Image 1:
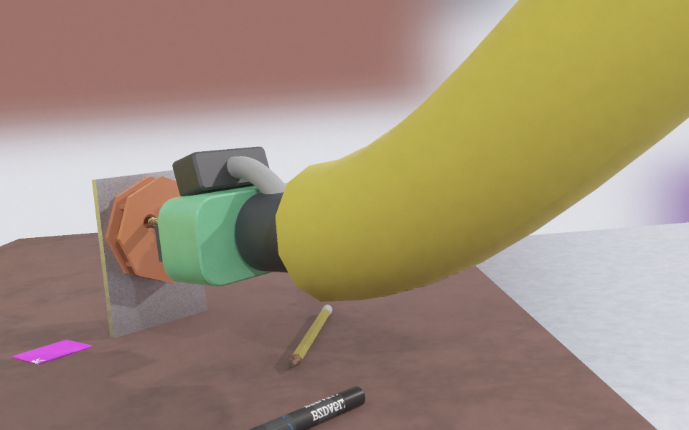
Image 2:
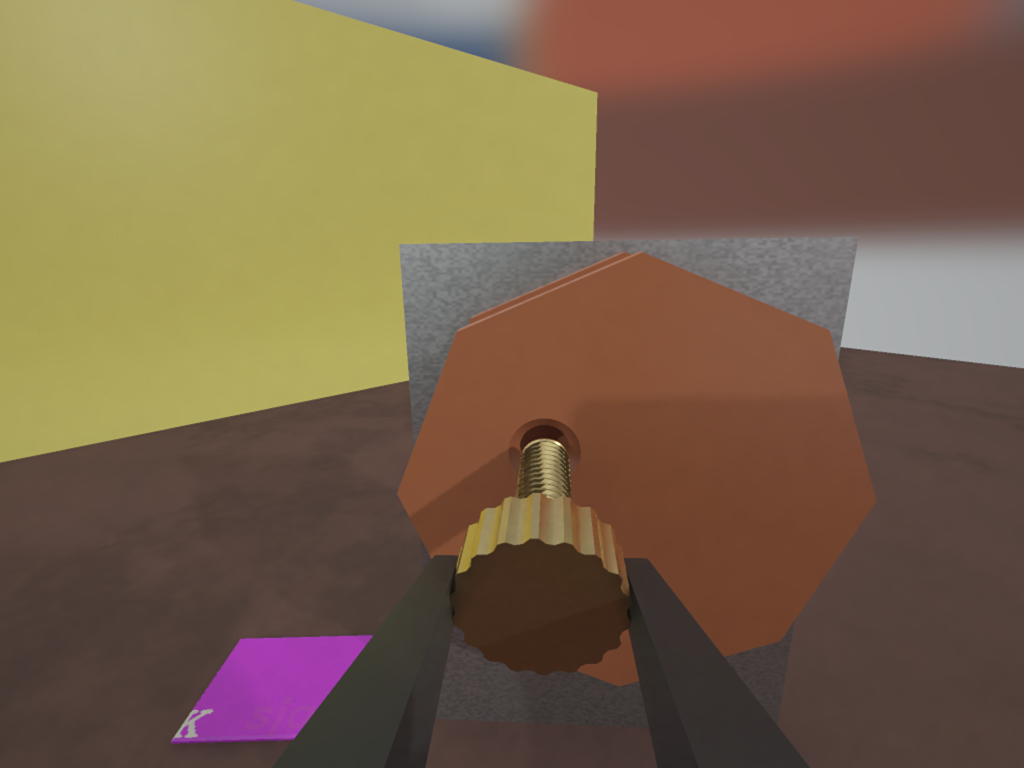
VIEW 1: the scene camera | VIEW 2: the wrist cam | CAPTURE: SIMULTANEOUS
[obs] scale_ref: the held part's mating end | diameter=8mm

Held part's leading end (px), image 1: (152,222)
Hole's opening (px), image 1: (150,222)
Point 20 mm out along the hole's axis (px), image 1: (166,223)
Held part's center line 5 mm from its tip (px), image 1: (156,223)
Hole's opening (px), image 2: (544,452)
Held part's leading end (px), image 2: (544,458)
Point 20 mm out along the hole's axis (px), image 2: (545,515)
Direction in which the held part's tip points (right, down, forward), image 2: [0.08, -0.39, 0.92]
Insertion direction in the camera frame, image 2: [0.06, -0.26, 0.96]
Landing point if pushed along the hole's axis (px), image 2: (544,452)
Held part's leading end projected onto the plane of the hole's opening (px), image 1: (150,222)
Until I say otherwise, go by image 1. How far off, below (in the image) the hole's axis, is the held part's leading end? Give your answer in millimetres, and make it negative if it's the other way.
0
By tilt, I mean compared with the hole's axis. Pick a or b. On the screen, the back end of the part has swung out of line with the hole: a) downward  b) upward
a
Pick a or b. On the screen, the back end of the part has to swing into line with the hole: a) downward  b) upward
b
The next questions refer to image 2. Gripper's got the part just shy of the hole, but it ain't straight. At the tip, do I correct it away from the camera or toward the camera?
Away
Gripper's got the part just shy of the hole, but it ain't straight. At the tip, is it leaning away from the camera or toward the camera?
Toward
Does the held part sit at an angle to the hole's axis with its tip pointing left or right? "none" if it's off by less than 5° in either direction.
none
